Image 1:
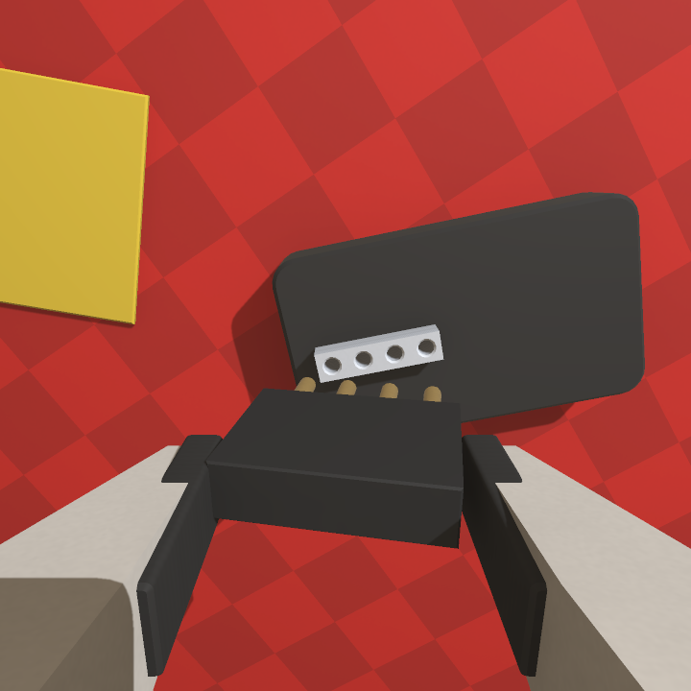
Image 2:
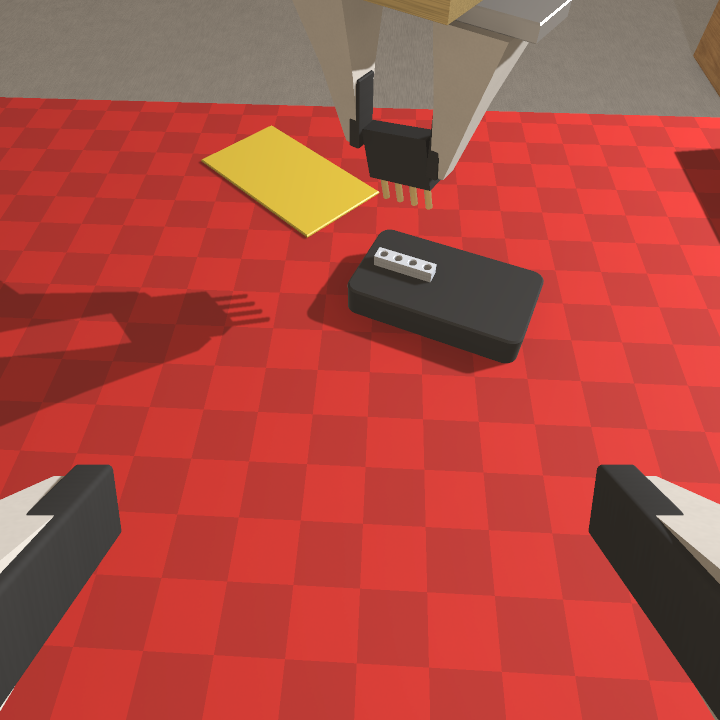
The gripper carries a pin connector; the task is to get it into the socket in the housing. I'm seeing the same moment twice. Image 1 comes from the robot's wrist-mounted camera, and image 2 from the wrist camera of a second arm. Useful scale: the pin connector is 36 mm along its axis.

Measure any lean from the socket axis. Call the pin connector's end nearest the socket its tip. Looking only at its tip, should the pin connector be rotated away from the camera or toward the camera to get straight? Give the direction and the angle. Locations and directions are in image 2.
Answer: Away from the camera, 3.1°
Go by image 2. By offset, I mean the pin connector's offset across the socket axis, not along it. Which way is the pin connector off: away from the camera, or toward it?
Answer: away
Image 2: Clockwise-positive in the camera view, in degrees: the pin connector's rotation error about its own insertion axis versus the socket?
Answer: 11.5°
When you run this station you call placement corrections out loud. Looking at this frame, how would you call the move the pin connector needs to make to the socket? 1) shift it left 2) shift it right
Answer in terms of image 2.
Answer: 2
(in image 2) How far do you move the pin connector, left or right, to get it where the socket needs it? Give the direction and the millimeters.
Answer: 2 mm right
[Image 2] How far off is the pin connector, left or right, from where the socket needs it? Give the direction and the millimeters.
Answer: 2 mm left
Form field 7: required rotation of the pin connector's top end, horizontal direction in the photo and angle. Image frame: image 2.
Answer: Right, 10.7°
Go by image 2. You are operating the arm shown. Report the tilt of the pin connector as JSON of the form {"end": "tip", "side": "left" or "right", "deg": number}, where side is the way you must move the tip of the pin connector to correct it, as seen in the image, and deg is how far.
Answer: {"end": "tip", "side": "left", "deg": 10.7}
